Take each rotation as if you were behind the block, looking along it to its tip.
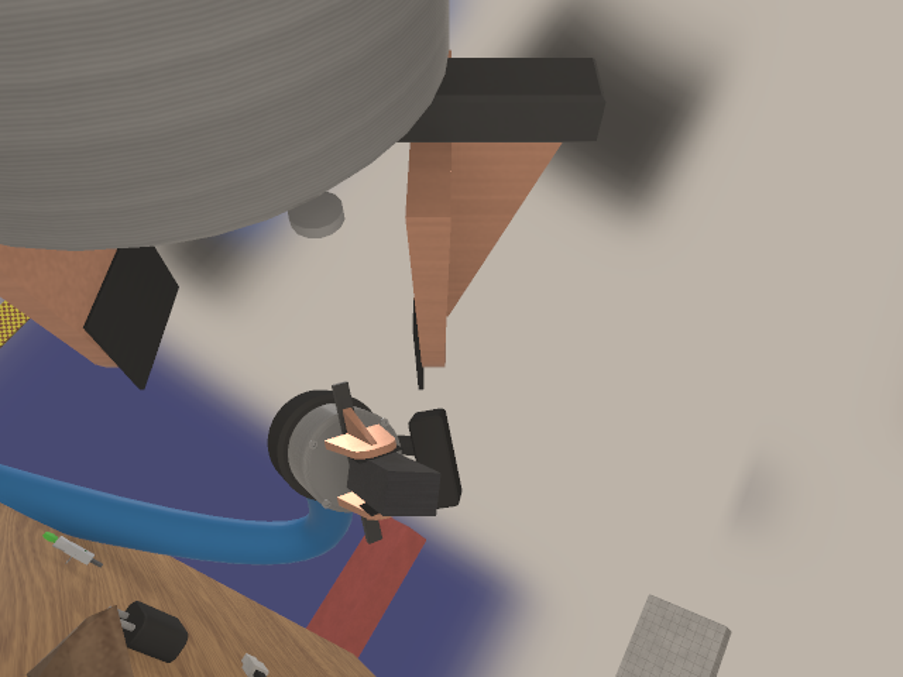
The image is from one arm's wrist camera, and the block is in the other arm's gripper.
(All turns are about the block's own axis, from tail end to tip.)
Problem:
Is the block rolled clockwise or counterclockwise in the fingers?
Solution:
Counterclockwise

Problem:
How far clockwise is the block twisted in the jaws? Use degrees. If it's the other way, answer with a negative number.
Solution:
-20
